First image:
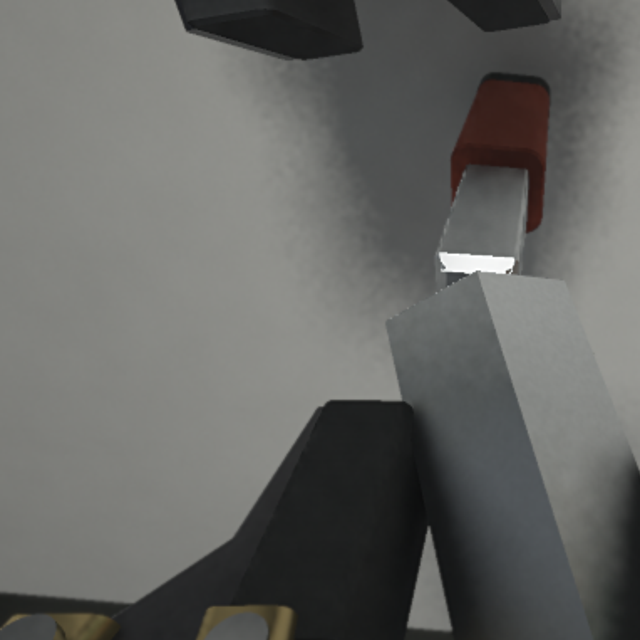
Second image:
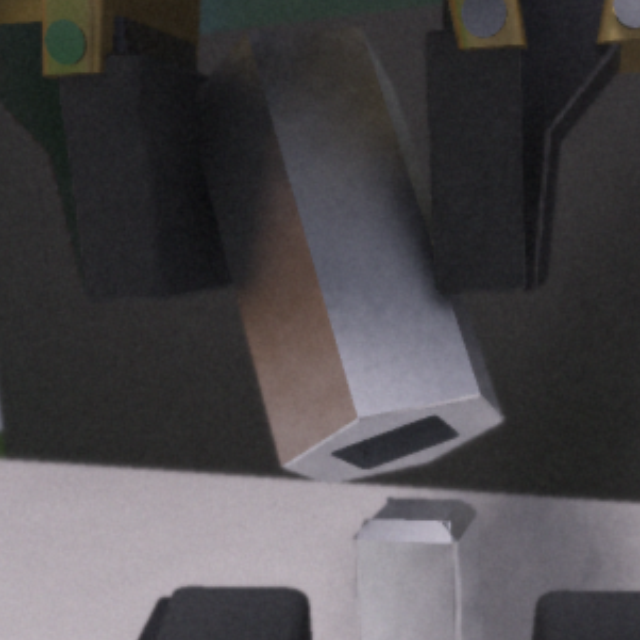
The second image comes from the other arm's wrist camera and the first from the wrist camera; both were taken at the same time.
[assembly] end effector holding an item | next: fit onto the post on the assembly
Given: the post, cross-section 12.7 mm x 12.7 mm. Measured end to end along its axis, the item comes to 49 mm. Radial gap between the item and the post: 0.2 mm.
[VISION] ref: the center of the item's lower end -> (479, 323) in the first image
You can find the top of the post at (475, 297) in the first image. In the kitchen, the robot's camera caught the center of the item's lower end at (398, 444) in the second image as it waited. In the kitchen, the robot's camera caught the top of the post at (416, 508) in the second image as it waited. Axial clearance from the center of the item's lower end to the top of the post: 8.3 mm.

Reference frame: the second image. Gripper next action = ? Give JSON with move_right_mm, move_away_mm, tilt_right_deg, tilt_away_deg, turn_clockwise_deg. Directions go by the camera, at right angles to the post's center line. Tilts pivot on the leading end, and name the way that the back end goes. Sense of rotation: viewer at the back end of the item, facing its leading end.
{"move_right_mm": 1.8, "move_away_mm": 0.8, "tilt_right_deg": 13, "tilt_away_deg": -28, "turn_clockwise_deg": 3}
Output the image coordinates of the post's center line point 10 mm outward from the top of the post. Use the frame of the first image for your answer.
(467, 337)
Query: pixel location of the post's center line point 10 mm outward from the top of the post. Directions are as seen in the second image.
(412, 427)
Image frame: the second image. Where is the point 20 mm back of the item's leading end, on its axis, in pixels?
(353, 293)
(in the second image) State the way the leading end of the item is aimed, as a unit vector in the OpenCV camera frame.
[0.30, 0.92, -0.24]
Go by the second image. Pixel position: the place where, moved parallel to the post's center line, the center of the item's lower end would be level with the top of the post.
(401, 511)
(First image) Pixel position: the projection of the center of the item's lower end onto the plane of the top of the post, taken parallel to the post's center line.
(485, 290)
